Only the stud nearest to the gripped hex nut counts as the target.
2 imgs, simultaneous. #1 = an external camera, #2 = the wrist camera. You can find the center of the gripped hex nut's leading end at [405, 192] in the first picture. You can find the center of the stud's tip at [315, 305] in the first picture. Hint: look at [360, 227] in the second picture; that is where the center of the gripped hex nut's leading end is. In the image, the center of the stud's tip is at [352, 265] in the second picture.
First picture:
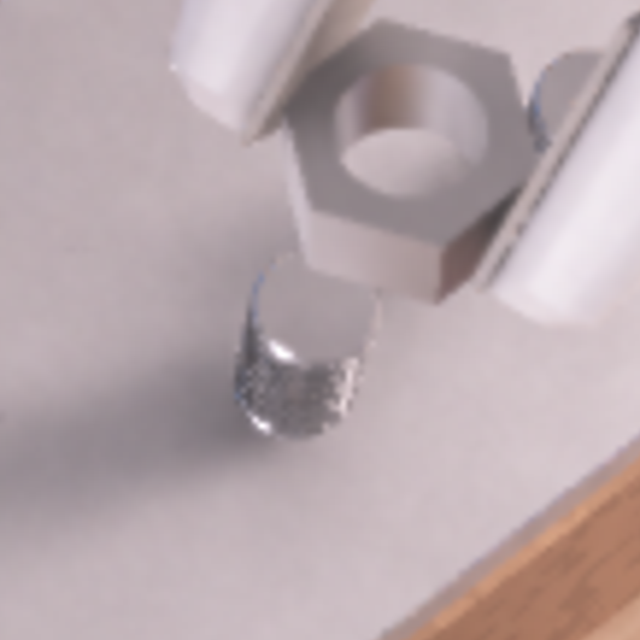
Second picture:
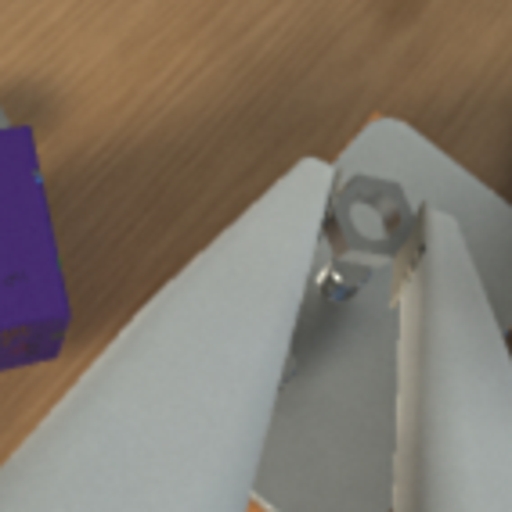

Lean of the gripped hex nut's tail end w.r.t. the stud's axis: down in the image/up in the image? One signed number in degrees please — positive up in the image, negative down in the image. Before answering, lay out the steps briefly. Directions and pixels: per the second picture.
Leading end at [360, 227]
10 mm back along its center line: [382, 209]
If it were straight, that would be at [376, 205]
The difference has a component of 2.4 px down in the image
At about 5.93 px/mm, that's 2.4 / 5.93 = 0.4 mm
Its tail end leans asin(0.4 / 10) = 2° that way, so its leading end points up in the image
Answer: -2
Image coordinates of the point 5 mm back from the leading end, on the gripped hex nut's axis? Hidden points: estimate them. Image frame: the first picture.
[409, 147]
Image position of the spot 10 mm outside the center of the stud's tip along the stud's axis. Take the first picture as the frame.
[334, 235]
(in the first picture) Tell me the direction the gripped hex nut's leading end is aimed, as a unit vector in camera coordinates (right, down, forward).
[0.03, 0.57, 0.82]
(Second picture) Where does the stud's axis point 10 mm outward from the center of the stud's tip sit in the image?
[365, 248]
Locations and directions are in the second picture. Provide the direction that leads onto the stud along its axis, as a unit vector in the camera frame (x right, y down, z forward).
[-0.31, 0.36, 0.88]
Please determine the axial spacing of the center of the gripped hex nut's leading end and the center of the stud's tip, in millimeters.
18.8 mm
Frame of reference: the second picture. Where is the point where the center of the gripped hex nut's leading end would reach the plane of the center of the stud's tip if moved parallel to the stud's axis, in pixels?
[334, 261]
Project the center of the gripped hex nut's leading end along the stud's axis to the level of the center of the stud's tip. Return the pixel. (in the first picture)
[364, 328]
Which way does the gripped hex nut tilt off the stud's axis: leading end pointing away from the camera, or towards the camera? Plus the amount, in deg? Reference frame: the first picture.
towards, 2°
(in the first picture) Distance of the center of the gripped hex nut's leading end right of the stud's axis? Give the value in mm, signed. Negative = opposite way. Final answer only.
+3.2
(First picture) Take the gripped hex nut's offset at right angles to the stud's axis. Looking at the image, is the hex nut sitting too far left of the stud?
No
